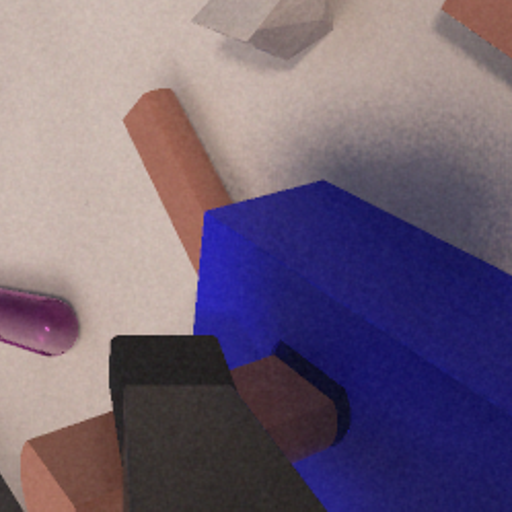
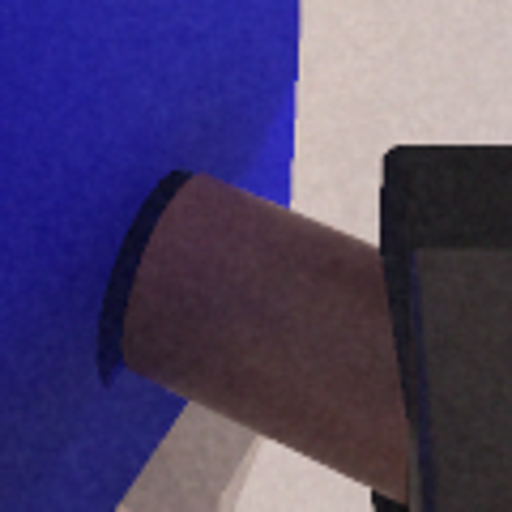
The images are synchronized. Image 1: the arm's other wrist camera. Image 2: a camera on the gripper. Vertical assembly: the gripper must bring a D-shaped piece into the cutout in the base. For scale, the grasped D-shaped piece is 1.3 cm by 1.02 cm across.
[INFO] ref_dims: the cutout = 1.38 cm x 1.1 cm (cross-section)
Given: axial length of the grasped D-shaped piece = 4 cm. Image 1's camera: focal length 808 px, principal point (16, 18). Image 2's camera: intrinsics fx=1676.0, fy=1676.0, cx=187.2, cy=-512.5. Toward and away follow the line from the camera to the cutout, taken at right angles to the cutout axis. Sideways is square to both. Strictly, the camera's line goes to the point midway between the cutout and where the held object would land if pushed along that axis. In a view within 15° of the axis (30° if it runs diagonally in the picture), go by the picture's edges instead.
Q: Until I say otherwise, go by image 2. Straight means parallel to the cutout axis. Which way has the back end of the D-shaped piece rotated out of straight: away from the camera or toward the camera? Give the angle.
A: Away from the camera, 1.6°

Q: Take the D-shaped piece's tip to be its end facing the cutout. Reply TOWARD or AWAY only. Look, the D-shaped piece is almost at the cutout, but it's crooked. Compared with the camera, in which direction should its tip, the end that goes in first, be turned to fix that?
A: AWAY

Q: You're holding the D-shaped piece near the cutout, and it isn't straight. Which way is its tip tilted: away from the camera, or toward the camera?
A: toward

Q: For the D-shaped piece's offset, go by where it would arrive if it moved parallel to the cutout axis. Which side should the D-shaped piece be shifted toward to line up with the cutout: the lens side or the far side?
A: the far side

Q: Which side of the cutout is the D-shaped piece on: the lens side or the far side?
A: the lens side

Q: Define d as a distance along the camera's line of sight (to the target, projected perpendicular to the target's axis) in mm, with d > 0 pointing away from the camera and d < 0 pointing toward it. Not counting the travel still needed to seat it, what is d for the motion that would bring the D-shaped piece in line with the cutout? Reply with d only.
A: 1

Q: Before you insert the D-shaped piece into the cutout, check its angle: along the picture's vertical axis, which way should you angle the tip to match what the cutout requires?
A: Down

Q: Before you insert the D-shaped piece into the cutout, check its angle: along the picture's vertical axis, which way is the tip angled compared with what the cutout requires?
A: Up

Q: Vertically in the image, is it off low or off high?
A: High

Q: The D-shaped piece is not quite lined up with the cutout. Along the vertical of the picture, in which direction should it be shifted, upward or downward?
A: Downward

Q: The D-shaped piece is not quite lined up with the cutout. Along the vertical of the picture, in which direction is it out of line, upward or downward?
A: Upward
